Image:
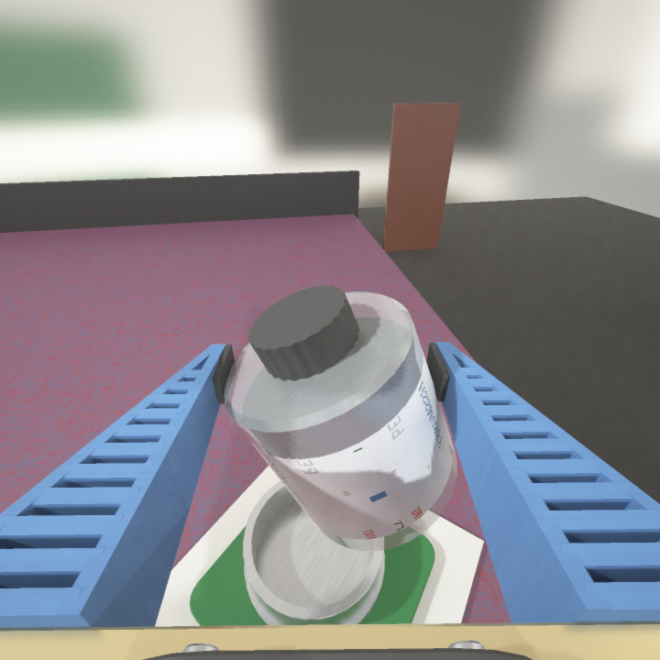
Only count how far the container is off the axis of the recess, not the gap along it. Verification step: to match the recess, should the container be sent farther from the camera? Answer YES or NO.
YES

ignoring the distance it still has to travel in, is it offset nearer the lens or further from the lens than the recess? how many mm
nearer the lens, 15.3 mm

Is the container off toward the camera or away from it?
toward

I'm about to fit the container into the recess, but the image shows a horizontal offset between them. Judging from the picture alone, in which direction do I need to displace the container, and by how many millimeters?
Left, 29.9 mm.

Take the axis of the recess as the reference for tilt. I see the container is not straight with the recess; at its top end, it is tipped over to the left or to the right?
It is tipped to the left.
